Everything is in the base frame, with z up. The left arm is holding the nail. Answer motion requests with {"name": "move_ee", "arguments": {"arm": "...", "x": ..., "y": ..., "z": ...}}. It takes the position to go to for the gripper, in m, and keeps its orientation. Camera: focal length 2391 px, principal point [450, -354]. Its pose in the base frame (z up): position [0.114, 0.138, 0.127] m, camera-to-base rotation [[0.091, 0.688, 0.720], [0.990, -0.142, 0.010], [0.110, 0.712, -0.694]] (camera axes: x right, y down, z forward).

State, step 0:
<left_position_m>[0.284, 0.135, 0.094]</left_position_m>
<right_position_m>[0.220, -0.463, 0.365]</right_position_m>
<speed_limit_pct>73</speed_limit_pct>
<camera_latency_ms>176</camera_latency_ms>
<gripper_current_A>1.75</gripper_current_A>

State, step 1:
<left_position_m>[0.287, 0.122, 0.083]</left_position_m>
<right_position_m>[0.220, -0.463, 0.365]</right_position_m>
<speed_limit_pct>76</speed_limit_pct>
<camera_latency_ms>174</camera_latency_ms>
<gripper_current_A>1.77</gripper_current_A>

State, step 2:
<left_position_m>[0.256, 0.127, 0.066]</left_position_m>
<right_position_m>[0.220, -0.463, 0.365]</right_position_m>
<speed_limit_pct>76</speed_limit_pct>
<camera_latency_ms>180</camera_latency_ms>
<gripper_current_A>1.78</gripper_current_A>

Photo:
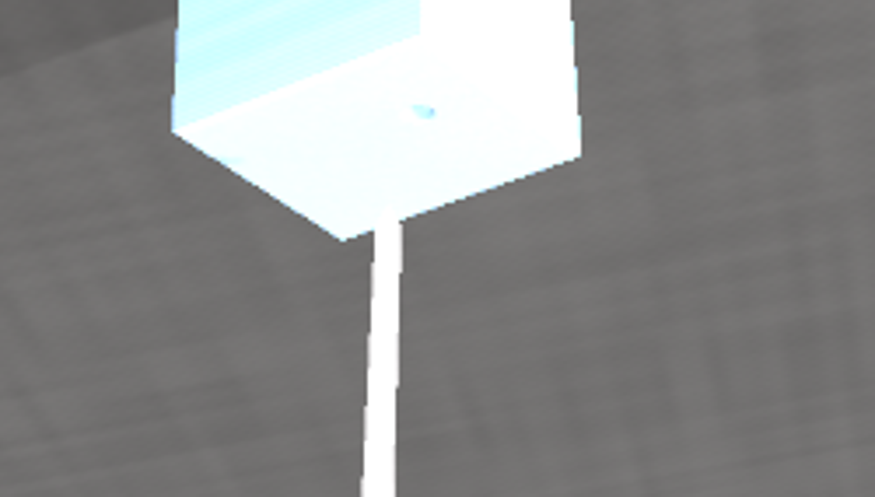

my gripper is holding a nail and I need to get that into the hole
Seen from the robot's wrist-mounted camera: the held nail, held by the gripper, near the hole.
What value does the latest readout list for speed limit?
76%
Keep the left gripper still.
{"name": "move_ee", "arguments": {"arm": "left", "x": 0.256, "y": 0.127, "z": 0.066}}
